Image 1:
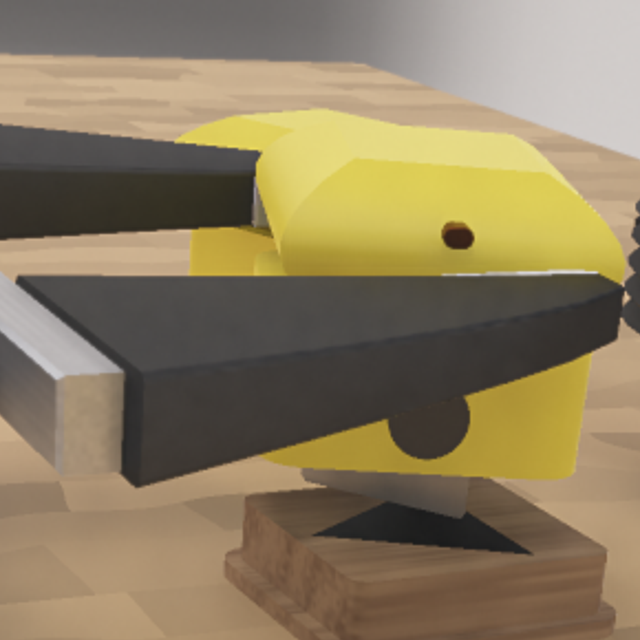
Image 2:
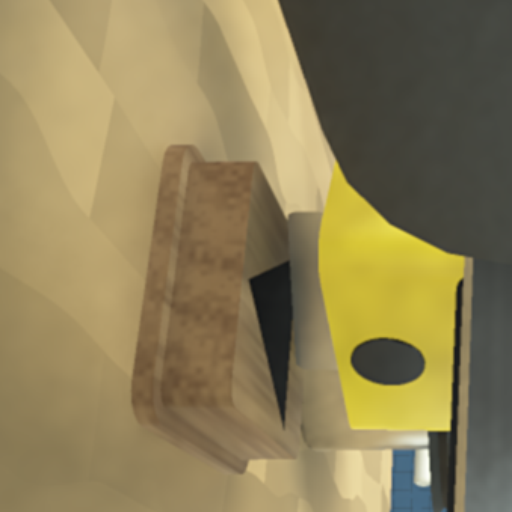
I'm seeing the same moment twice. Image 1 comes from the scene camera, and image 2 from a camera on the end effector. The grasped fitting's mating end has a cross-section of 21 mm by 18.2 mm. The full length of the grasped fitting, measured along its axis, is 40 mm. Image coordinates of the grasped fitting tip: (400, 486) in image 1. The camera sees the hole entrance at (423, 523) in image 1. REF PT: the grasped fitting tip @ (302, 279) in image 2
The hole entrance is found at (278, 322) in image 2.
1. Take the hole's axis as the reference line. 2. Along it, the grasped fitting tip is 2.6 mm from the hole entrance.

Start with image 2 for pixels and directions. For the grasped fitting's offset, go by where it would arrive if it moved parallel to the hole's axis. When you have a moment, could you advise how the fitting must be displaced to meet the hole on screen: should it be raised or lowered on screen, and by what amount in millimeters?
Lowered, 6 mm

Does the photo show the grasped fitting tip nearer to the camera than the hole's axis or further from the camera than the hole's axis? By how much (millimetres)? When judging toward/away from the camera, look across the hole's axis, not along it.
further, 2 mm

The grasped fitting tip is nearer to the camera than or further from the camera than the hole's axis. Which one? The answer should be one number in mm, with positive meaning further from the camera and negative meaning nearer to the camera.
2

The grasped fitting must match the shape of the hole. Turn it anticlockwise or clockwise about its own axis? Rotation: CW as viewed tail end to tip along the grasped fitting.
anticlockwise

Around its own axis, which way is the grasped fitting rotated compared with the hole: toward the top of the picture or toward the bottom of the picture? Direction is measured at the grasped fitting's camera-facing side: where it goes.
up

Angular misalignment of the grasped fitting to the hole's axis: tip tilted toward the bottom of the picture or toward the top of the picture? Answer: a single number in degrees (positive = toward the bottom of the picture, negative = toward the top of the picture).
-2

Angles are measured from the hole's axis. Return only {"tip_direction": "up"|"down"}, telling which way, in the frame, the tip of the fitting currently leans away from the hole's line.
{"tip_direction": "up"}

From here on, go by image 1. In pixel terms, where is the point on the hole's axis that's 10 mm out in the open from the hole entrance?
(431, 442)

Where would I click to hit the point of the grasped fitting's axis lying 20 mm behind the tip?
(418, 321)

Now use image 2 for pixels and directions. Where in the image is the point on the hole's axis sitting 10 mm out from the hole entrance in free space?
(355, 322)

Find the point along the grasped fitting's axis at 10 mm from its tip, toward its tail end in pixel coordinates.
(376, 281)

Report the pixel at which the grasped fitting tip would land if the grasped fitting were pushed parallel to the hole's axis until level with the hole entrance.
(282, 279)

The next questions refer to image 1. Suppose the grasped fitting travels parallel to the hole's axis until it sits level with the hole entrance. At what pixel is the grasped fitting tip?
(398, 507)
